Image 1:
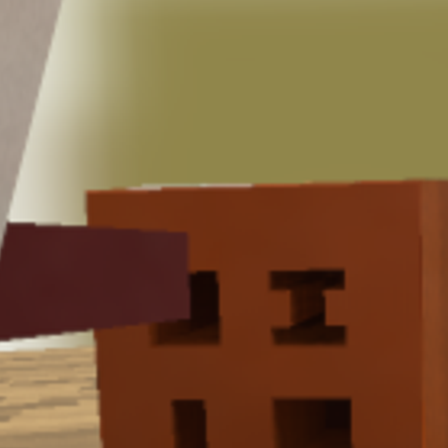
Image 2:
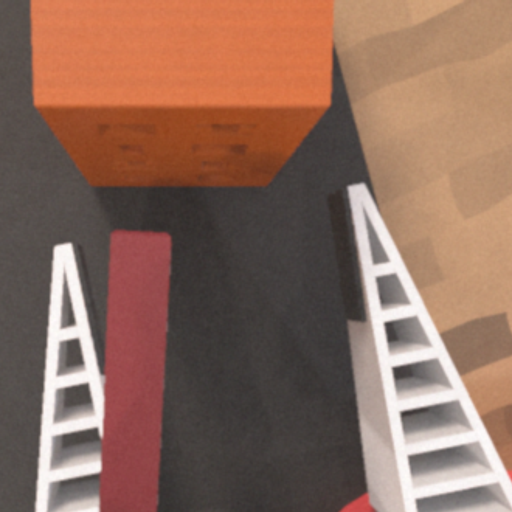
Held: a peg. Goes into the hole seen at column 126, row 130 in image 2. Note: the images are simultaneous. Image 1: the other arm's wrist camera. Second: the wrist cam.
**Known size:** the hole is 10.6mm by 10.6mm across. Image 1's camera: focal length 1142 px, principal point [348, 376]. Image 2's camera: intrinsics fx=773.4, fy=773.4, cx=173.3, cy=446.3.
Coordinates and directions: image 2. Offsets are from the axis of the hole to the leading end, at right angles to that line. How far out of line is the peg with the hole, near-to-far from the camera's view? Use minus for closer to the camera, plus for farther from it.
-6.2 mm
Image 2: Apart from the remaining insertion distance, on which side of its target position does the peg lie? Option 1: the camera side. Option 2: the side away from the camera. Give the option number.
1
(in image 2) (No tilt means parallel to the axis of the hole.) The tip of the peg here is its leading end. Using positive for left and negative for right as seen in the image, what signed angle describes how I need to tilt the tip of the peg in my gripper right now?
3°
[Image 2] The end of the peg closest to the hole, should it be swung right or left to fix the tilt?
It should be swung left.
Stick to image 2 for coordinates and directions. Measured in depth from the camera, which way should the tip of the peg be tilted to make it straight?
Toward the camera
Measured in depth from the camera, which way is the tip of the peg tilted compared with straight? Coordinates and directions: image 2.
Away from the camera
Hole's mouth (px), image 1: [183, 309]
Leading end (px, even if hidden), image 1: [151, 276]
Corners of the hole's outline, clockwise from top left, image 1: [145, 272], [217, 271], [221, 347], [149, 347]
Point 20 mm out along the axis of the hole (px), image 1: [128, 326]
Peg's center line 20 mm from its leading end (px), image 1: [72, 278]
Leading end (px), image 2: [142, 235]
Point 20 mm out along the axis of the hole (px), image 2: [127, 244]
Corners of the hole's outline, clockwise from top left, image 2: [94, 123], [154, 123], [156, 136], [100, 136]
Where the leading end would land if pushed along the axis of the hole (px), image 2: [141, 122]
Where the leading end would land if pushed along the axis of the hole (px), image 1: [201, 266]
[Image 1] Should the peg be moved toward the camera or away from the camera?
away from the camera
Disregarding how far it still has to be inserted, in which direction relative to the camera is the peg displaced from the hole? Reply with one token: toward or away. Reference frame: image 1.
toward
